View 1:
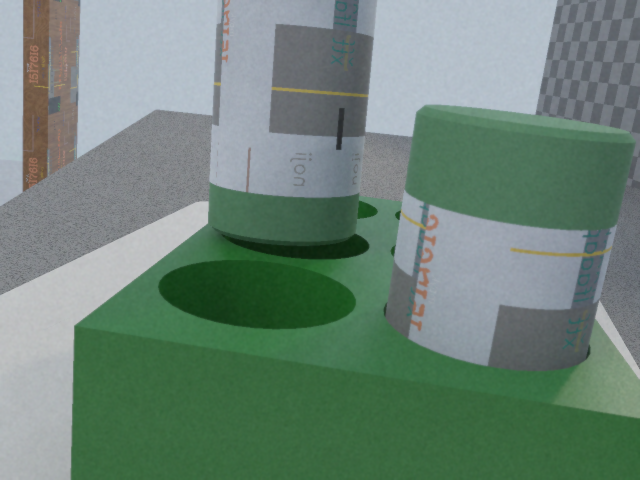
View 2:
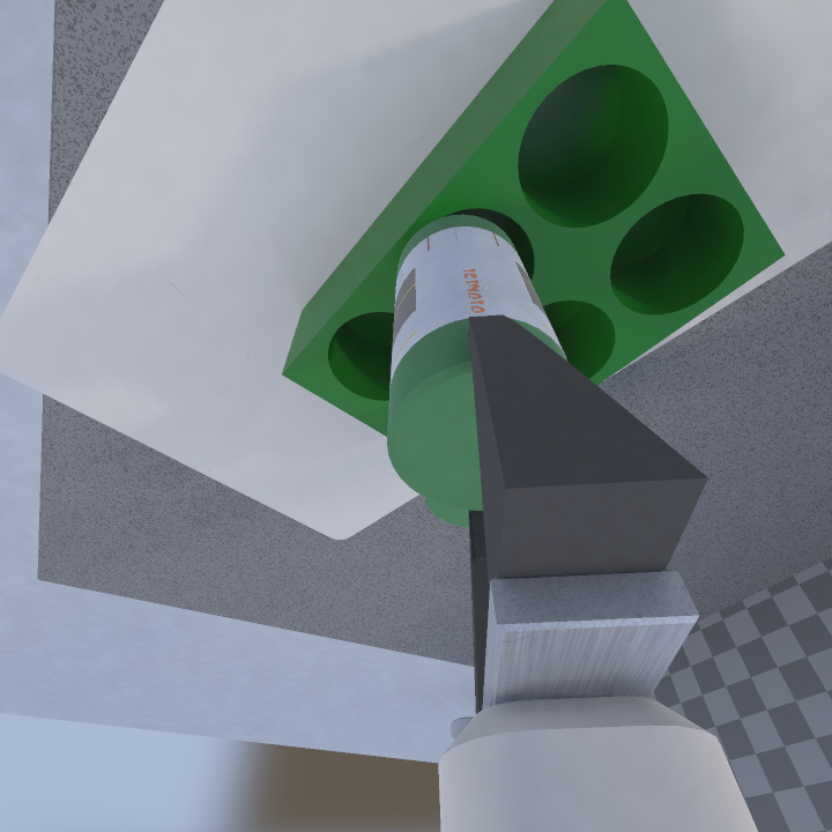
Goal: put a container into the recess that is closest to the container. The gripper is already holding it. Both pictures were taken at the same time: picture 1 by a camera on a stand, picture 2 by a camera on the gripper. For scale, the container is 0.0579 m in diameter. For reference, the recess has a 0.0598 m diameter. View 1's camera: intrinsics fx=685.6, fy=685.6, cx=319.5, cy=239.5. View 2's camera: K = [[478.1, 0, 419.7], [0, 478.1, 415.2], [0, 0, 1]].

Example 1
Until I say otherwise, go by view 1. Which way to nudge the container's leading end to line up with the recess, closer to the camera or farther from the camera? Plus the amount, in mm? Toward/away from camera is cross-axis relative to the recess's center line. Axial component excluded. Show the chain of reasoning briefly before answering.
View 1: leading end at (282, 229), recess at (295, 236)
View 2: leading end at (457, 276), recess at (471, 272)
Let g be the gap along the axis, d the offset away from view 1's camera, and s the offset to the right in view 1
s ≈ -5.5 mm
In view 1 it looks 2.2 mm out along the axis: 0.97 g + 0.26 d = 2.2
In view 2 it looks -6.8 mm across the axis (right is positive): 0.75 d + 0.66 s = -6.8
Solving: g = 3.4 mm, d = -4.2 mm
Final answer: farther, 4.2 mm
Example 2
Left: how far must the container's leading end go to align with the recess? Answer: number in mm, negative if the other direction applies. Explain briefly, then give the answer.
Leading end at (282, 229), recess at (295, 236)
Gap along the axis ≈ 3.4 mm
Pushed straight in, it lands at (281, 237)
Its miss has a component of 14.0 px left
Scale that way ≈ 2.52 px/mm
Offset = 14.0 / 2.52 = 5.6 mm
Final answer: -5.6
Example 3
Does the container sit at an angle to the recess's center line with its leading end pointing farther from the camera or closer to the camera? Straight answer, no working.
closer
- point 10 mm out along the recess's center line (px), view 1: (298, 212)
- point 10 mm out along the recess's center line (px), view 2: (473, 282)
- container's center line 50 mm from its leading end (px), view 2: (467, 328)
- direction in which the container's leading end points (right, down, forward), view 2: [-0.01, -0.63, 0.77]
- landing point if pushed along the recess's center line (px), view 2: (457, 273)
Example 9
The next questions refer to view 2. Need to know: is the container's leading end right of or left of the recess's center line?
left
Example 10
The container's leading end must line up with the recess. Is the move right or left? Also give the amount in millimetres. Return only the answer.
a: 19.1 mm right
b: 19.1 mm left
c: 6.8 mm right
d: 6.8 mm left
c
